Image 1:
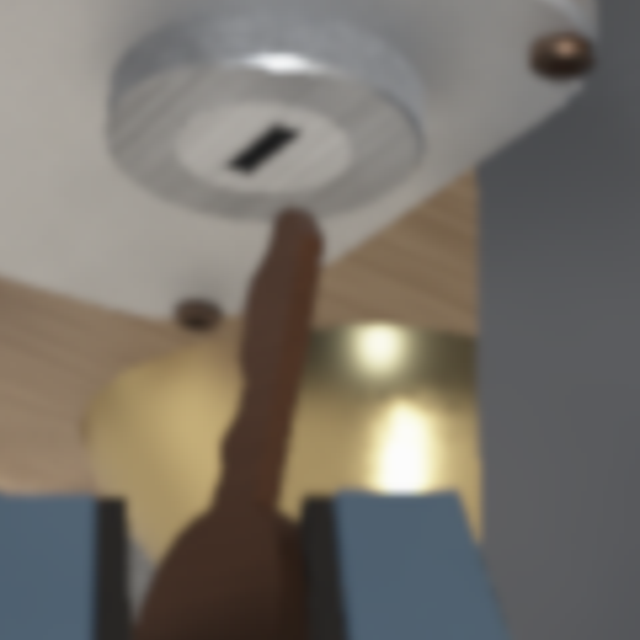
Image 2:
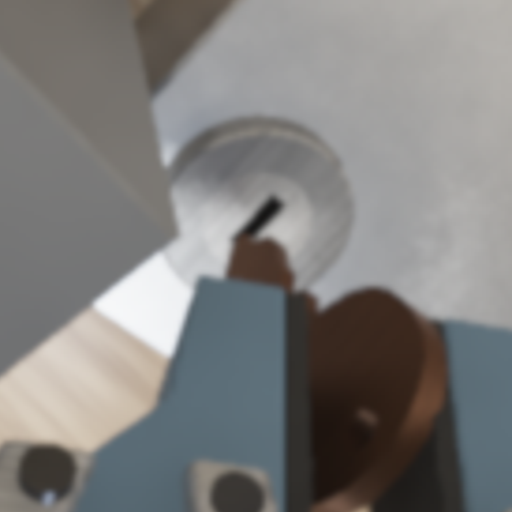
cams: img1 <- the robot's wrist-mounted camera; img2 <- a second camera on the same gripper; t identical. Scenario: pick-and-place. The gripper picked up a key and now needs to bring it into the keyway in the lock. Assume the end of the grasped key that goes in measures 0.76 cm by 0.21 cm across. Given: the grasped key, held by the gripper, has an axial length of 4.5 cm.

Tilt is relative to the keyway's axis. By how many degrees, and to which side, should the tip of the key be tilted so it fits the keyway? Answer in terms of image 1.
7° to the left
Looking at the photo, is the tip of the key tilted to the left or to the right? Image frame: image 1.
To the right.
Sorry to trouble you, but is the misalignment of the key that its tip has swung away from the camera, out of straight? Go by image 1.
No
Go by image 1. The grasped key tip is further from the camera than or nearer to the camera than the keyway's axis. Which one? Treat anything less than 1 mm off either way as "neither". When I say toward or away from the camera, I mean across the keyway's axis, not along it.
neither
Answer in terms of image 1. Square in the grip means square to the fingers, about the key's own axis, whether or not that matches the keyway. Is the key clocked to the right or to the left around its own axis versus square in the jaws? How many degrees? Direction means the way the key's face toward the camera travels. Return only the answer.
28° right
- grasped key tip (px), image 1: (295, 213)
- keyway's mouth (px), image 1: (262, 149)
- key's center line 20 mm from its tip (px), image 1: (248, 465)
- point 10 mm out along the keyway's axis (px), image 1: (256, 264)
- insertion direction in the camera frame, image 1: [0.09, -0.87, 0.48]
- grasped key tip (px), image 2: (243, 243)
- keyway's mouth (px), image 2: (257, 222)
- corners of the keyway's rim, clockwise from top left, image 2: (272, 193), (287, 205), (243, 251), (228, 239)
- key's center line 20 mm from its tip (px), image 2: (298, 326)
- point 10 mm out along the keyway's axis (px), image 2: (271, 264)
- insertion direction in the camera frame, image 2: [-0.15, -0.40, 0.91]
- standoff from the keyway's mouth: 5.6 mm
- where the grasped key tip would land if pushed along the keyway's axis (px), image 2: (236, 220)
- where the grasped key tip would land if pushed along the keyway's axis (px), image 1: (297, 149)
